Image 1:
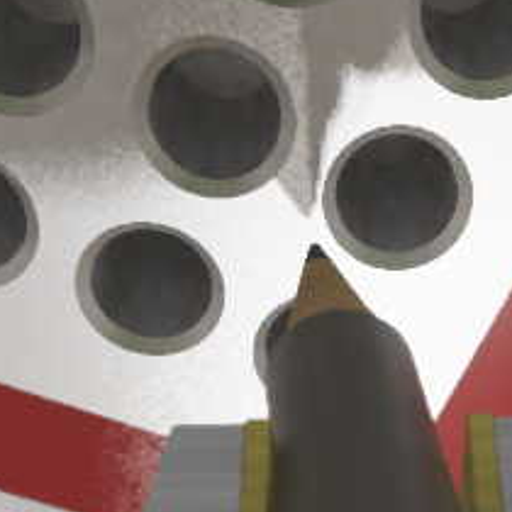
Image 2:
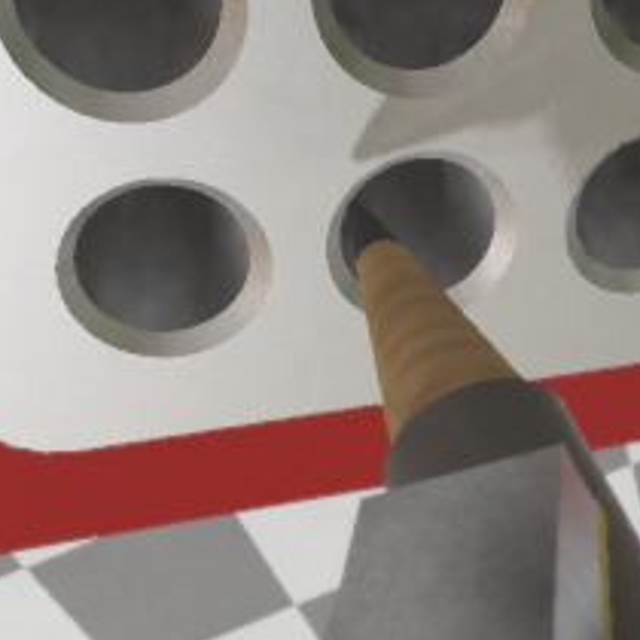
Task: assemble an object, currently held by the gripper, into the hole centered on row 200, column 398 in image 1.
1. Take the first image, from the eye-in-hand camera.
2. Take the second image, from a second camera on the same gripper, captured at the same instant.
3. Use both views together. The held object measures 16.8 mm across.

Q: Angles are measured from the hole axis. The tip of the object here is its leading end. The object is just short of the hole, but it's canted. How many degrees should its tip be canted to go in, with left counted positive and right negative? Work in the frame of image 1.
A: -3°
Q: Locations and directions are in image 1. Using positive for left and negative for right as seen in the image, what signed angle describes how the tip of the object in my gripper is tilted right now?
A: 3°
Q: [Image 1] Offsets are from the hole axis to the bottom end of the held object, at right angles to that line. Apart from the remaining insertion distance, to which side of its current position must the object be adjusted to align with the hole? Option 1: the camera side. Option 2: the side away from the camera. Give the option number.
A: 1
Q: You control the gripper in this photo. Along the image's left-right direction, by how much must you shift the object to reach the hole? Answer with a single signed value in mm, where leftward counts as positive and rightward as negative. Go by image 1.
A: -12 mm
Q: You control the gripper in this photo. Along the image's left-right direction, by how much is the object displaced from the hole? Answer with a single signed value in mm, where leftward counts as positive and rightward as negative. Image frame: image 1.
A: +12 mm
